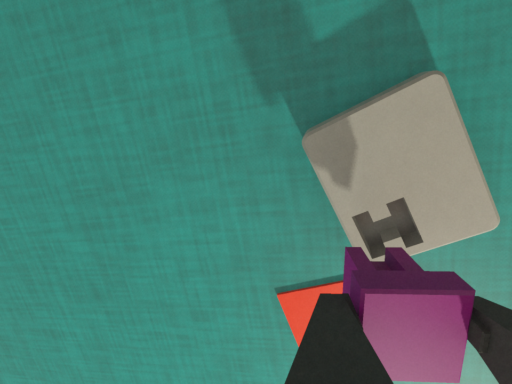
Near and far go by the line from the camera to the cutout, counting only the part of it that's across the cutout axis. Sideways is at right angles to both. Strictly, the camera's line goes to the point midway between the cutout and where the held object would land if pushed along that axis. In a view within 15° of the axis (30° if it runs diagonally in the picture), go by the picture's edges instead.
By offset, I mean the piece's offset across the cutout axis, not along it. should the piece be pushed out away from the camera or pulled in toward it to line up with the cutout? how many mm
pulled in toward the camera, 6.4 mm
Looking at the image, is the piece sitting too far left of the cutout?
Yes
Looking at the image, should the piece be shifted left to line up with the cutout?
No
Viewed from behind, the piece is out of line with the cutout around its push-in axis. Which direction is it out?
Clockwise
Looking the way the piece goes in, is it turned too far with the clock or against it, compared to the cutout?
With it
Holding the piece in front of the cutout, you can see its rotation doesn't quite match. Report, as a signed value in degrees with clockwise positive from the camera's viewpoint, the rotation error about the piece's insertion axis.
+27.3 degrees
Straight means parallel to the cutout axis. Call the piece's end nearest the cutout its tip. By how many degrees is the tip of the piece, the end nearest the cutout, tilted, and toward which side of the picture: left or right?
10.8° to the left
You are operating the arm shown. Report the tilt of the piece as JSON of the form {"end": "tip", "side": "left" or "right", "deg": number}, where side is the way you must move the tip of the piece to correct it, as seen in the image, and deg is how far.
{"end": "tip", "side": "right", "deg": 10.8}
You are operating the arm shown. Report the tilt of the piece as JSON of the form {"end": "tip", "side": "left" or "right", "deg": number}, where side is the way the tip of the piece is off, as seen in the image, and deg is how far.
{"end": "tip", "side": "left", "deg": 10.8}
